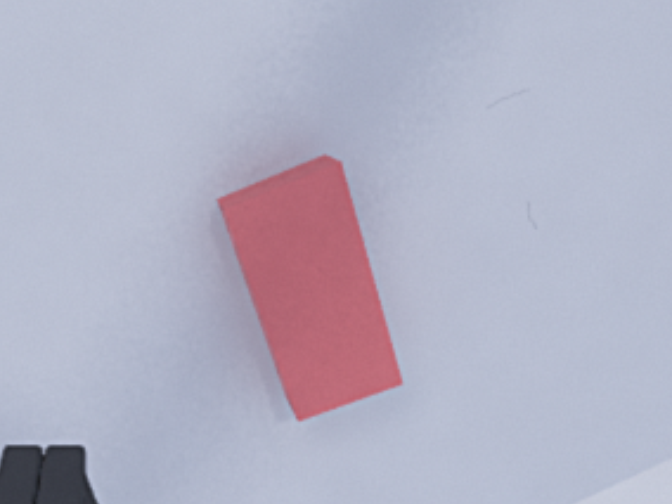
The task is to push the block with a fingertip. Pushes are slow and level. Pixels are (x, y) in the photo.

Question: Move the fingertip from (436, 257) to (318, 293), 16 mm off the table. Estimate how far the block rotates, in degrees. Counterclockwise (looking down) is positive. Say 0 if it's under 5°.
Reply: 0
